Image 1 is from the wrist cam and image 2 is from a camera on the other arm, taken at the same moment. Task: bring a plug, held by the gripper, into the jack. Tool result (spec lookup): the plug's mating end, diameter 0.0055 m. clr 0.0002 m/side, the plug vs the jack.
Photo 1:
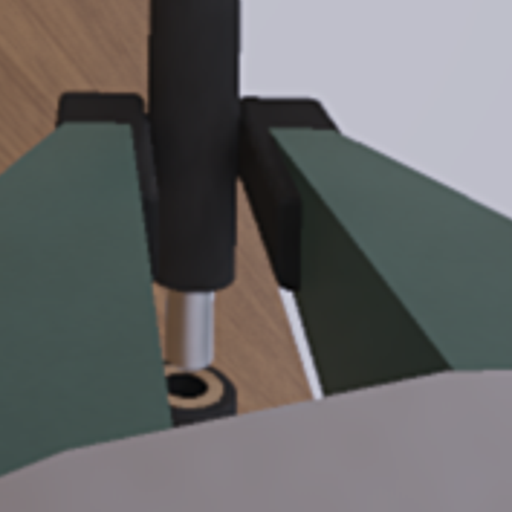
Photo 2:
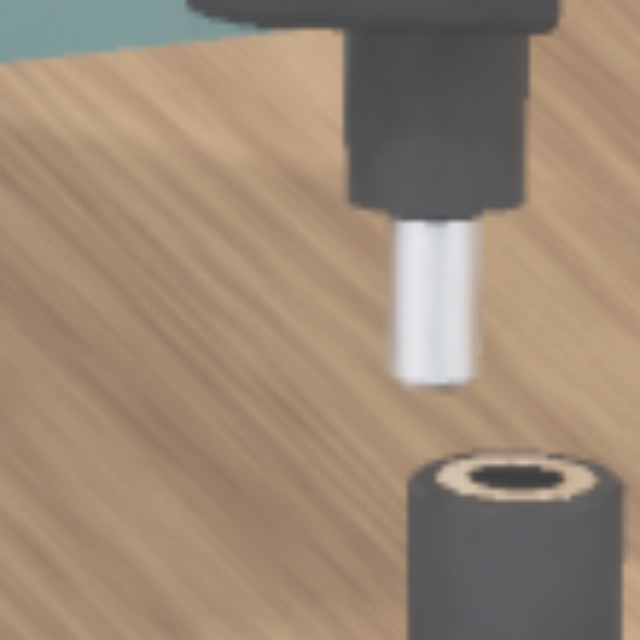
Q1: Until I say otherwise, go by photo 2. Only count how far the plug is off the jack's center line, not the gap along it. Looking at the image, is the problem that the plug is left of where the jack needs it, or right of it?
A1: It's left of it.
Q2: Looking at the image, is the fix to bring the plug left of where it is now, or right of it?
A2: The fix is to bring it right.
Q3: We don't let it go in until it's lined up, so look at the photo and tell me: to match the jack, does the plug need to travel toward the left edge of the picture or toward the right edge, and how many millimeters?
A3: Toward the right edge, 5 mm
